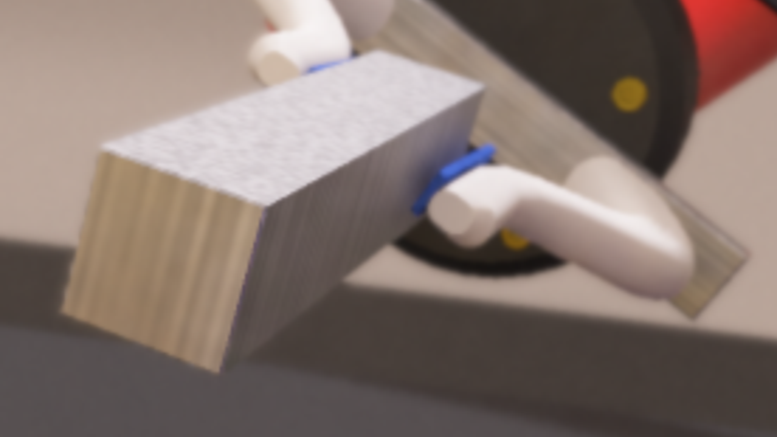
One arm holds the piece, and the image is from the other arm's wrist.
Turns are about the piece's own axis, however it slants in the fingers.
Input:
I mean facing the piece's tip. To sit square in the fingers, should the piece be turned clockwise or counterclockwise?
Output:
Clockwise
